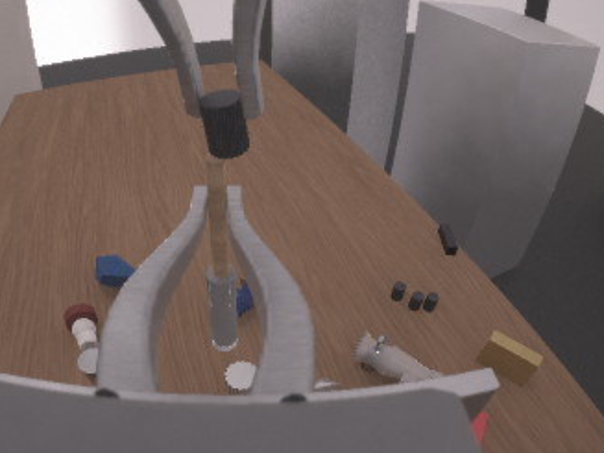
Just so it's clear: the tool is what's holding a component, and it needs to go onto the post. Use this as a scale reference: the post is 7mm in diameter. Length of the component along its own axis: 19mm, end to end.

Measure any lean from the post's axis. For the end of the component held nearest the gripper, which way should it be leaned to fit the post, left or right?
right
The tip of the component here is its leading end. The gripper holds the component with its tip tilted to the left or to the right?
The tip is tilted to the right.
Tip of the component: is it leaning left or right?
Right.
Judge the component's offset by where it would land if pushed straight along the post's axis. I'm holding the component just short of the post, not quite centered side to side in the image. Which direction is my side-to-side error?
Rightward.
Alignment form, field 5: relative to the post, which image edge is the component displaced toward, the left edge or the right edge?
Right edge
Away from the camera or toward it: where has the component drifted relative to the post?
Toward it
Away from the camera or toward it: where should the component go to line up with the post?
Away from it
